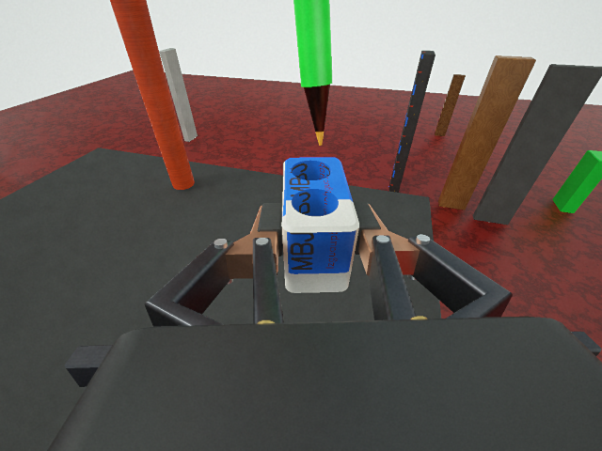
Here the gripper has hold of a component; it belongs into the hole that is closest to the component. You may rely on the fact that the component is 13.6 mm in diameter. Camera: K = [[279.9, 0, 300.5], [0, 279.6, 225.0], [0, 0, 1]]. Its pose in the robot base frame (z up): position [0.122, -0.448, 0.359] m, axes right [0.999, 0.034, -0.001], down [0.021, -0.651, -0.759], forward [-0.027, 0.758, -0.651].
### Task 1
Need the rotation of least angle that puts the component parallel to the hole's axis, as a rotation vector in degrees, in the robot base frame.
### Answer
[9, 6, 0]

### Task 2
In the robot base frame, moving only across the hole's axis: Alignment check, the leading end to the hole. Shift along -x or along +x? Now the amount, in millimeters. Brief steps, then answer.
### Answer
Move right ≈ -4.1 mm, along [1.00, -0.02, 0.00]
Move to the far side ≈ -4.0 mm, along [0.02, 1.00, 0.00]
x: -4.1 × 1.0 + -4.0 × 0.02 = -4.2 mm
So: -x, 4.2 mm

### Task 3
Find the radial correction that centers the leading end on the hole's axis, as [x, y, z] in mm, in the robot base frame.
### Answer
[-4.2, -3.9, 0.0]

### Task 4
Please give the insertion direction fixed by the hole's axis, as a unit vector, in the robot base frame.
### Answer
[0.00, 0.00, -1.00]

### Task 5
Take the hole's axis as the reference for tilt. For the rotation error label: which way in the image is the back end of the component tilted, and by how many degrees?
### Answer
Left, 6°

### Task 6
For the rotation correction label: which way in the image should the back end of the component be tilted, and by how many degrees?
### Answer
Right, 6°

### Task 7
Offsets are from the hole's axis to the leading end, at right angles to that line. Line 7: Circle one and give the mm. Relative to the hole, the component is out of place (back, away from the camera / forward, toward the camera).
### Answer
Back, away from the camera, 4.0 mm

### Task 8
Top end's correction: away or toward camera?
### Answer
toward

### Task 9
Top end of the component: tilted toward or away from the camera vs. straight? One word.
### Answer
away

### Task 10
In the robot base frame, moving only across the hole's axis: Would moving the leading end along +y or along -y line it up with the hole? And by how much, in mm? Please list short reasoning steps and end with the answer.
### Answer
Move right ≈ -4.1 mm, along [1.00, -0.02, 0.00]
Move to the far side ≈ -4.0 mm, along [0.02, 1.00, 0.00]
y: -4.1 × -0.02 + -4.0 × 1.0 = -3.9 mm
So: -y, 3.9 mm

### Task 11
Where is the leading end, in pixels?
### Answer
(320, 145)

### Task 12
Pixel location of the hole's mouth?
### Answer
(311, 169)

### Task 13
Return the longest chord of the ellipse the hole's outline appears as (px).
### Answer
40 px

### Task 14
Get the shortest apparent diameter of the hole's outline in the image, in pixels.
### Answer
20 px

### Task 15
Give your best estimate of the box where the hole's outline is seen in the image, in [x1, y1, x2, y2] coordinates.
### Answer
[291, 160, 331, 180]

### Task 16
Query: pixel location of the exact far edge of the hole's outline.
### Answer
(311, 160)

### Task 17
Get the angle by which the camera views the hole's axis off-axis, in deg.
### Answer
61°

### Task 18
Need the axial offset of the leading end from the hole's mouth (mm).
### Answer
11.2 mm

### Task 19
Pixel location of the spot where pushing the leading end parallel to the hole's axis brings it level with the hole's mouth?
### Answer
(319, 166)
